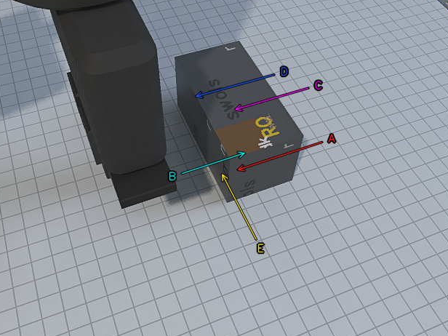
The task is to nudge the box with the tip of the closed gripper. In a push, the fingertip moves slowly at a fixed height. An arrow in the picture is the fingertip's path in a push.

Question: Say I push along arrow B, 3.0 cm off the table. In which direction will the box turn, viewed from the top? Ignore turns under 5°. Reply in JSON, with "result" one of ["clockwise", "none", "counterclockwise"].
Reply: {"result": "counterclockwise"}
